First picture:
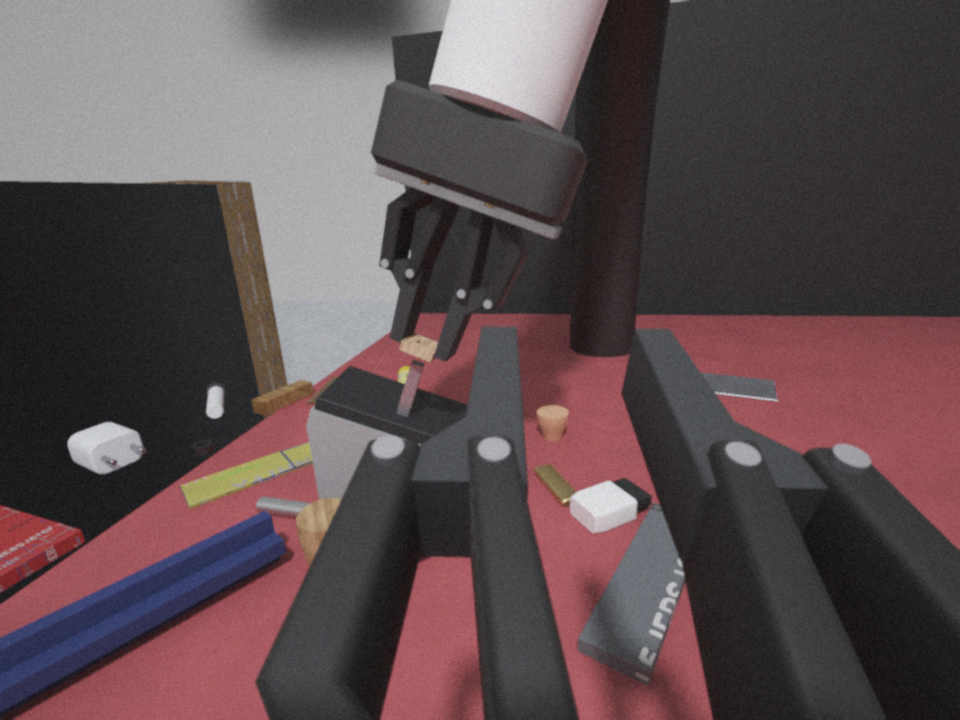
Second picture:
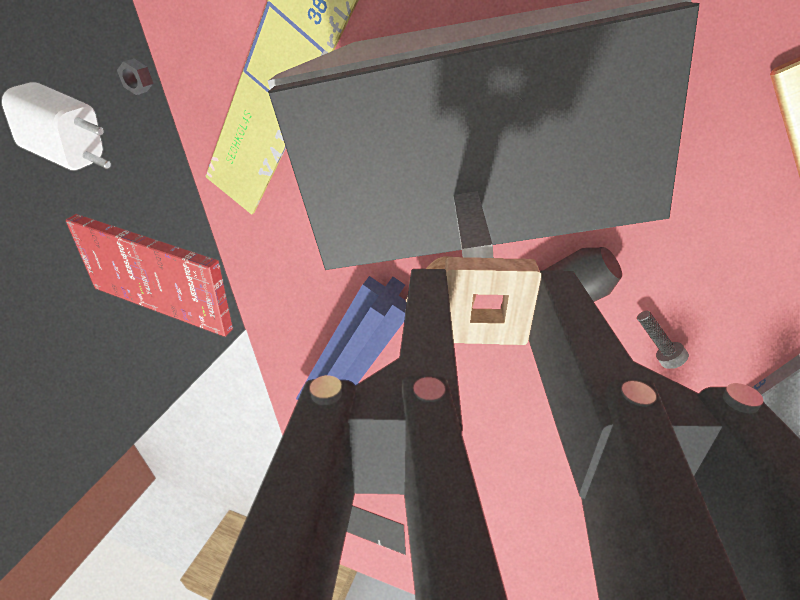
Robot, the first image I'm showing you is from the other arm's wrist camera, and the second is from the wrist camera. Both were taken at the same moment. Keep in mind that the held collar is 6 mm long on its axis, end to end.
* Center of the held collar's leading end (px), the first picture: [421, 352]
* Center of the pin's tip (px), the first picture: [418, 363]
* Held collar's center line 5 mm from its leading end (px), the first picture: [423, 344]
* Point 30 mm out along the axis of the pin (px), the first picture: [432, 316]
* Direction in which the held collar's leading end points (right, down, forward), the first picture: [-0.30, 0.90, 0.33]
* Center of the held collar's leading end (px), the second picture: [486, 294]
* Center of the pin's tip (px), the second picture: [478, 259]
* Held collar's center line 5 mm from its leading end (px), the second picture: [488, 307]
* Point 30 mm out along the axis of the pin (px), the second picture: [495, 336]
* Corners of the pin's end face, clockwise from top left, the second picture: [462, 249], [492, 244], [494, 270], [465, 274]
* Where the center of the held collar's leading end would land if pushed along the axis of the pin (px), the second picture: [481, 274]
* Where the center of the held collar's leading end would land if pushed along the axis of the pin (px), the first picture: [417, 366]

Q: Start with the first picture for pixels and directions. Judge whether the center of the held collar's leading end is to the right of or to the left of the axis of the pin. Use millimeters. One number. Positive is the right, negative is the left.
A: -0.1

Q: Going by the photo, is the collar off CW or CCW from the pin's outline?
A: It's off 11° CW.

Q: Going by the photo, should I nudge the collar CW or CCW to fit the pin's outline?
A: Nudge it 11° CCW.

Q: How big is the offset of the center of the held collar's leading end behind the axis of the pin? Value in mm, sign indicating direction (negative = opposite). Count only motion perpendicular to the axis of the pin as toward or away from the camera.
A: -4.4

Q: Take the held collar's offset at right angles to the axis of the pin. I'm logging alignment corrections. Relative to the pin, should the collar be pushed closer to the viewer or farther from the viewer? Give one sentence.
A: It should be pushed farther from the viewer.
